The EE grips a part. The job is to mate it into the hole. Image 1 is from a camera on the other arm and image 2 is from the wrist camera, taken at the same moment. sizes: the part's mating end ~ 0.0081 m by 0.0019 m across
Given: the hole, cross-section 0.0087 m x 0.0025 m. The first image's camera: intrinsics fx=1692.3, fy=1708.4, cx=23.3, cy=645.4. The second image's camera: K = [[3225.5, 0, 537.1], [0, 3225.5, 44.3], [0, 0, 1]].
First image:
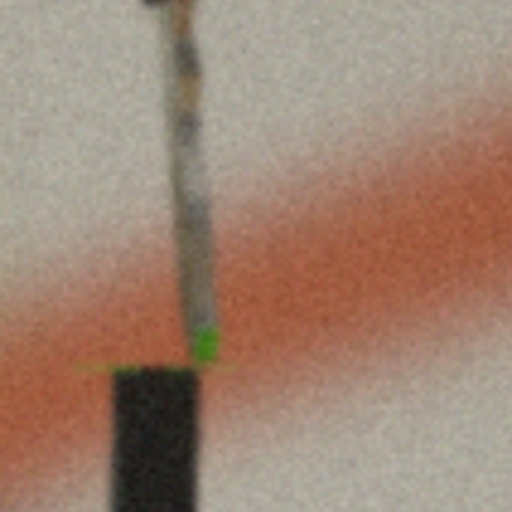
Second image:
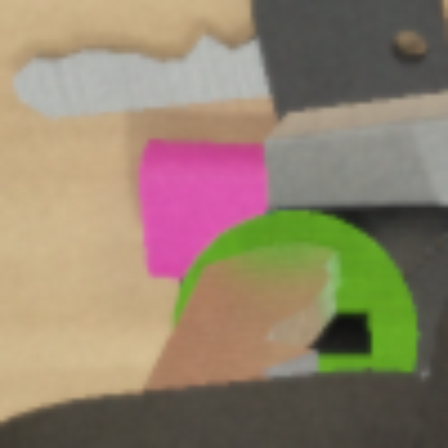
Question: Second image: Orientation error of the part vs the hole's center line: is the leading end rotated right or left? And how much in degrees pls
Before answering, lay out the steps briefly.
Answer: Leading end at [286, 260]
30 mm back along its center line: [219, 419]
If it were straight, that would be at [157, 353]
The difference has a component of 60.1 px right
At about 20.93 px/mm, that's 60.1 / 20.93 = 2.9 mm
Its rear end leans asin(2.9 / 30) = 6° that way, so its leading end points left
=> Left, 6°

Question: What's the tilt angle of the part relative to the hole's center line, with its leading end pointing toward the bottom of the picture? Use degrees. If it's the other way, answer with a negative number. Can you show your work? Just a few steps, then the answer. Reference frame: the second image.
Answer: Leading end at [286, 260]
30 mm back along its center line: [219, 419]
If it were straight, that would be at [157, 353]
The difference has a component of 66.0 px toward the bottom of the picture
At about 21.13 px/mm, that's 66.0 / 21.13 = 3.1 mm
Its rear end leans asin(3.1 / 30) = 6° that way, so its leading end points toward the top of the picture
=> -6

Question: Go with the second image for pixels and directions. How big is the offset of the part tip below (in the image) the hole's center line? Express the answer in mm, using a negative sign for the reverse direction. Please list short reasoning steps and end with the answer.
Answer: Leading end at [286, 260], hole at [294, 334]
Gap along the axis ≈ 0.5 mm
Pushed straight in, it lands at [288, 258]
Its miss has a component of 75.3 px toward the top of the picture
Scale that way ≈ 17.64 px/mm
Offset = 75.3 / 17.64 = 4.3 mm
=> -4.3

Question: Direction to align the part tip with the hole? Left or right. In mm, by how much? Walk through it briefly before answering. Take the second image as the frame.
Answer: Leading end at [286, 260], hole at [294, 334]
Gap along the axis ≈ 0.5 mm
Pushed straight in, it lands at [288, 258]
Its miss has a component of 5.7 px left
Scale that way ≈ 17.5 px/mm
Offset = 5.7 / 17.5 = 0.3 mm
=> Right, 0.3 mm

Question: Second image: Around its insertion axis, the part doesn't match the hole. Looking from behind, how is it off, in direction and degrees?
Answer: Counter-clockwise by 5°

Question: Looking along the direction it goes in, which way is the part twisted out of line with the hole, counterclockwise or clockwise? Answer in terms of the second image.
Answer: It's twisted 5° counterclockwise out of line.
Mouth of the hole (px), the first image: [153, 367]
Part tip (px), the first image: [203, 360]
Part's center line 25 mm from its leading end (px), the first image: [180, 50]
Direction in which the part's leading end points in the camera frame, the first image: [0.11, 0.96, 0.27]
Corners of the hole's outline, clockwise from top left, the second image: [217, 312], [370, 311], [371, 356], [219, 356]
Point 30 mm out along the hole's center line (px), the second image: [167, 441]
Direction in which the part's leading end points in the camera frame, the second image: [0.03, -0.18, 0.98]
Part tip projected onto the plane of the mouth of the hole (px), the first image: [203, 367]
